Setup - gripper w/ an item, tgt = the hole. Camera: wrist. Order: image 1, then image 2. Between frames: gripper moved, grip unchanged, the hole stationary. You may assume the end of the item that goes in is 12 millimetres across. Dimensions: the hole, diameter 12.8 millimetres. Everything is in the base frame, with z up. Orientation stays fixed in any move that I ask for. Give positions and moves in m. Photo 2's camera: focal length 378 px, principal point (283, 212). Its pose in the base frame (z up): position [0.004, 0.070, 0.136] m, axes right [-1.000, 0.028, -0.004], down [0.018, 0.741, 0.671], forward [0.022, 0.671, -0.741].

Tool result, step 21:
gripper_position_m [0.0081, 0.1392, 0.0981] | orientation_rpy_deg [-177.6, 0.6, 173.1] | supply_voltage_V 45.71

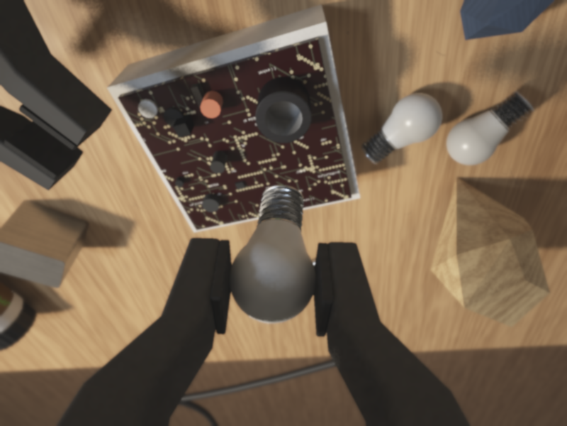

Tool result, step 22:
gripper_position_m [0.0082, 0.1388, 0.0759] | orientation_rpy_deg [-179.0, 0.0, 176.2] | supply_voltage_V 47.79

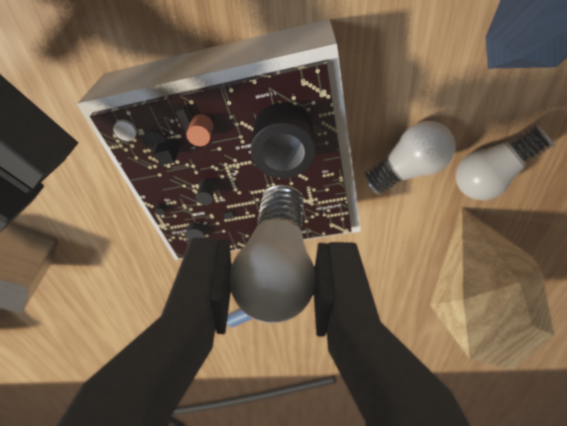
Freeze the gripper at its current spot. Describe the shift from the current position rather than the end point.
[0.0000, 0.0000, 0.0000]
